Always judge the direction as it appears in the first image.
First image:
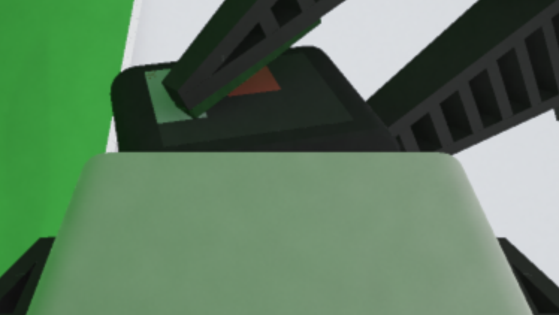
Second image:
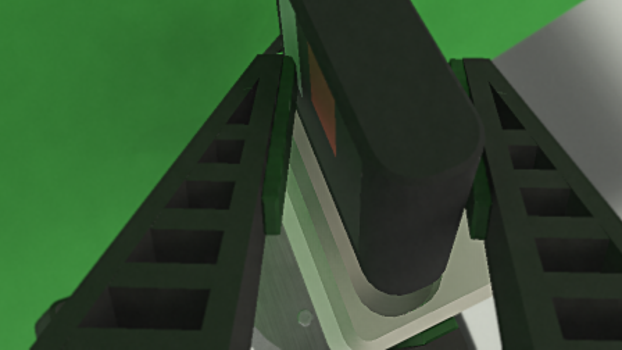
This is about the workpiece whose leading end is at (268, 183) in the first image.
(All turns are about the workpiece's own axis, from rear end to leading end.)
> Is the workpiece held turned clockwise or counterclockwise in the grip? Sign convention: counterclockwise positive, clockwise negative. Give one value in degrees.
-23
